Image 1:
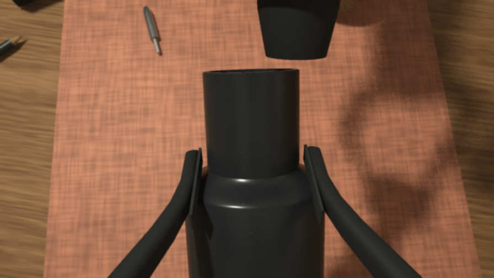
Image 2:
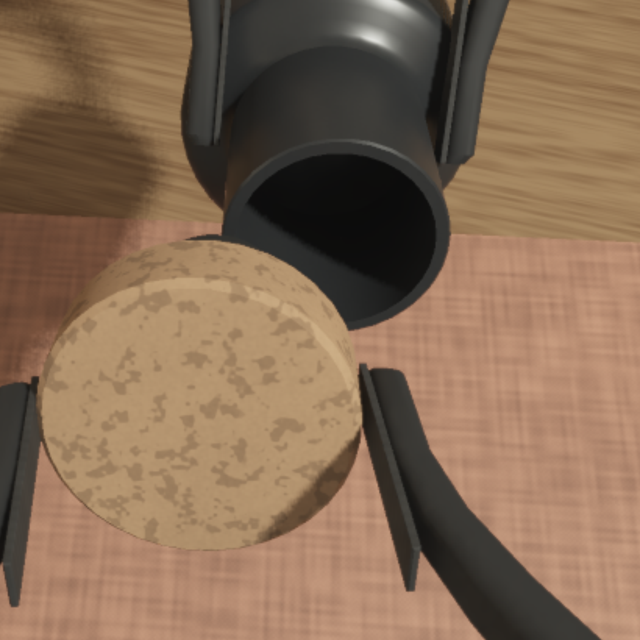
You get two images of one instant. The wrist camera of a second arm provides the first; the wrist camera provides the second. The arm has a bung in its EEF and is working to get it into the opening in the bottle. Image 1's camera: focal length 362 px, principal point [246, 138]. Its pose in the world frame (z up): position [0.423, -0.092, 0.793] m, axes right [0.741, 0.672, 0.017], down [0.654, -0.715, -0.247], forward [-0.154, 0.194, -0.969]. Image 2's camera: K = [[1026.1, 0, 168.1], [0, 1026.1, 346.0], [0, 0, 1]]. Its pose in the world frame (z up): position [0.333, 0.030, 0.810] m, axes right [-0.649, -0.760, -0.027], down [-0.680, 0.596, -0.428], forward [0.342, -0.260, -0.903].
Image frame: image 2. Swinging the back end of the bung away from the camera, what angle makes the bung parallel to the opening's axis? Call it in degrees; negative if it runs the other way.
8
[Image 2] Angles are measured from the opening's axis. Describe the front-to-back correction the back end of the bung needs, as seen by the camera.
Leaning away from the camera
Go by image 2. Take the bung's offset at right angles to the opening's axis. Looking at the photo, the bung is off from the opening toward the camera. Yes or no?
No
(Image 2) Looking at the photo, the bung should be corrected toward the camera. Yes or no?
Yes
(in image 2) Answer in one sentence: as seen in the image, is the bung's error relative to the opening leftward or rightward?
Its error is leftward.
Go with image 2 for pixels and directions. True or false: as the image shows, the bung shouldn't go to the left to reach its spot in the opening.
True
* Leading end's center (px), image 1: [295, 55]
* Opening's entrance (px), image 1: [250, 70]
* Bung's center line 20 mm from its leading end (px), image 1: [297, 4]
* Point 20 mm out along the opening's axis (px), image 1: [249, 16]
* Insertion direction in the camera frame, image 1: [0.03, 0.98, 0.22]
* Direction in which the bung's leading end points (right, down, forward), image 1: [0.00, 0.94, 0.35]
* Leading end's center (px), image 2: [214, 302]
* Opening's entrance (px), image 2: [334, 243]
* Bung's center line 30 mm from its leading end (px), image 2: [200, 397]
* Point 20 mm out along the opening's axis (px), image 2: [339, 314]
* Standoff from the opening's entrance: 5 mm
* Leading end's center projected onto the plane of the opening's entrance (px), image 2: [216, 285]
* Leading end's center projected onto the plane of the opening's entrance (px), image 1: [295, 68]
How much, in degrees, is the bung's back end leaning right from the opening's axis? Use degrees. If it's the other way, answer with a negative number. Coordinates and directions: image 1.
2
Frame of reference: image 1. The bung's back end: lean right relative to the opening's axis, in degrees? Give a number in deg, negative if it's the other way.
2
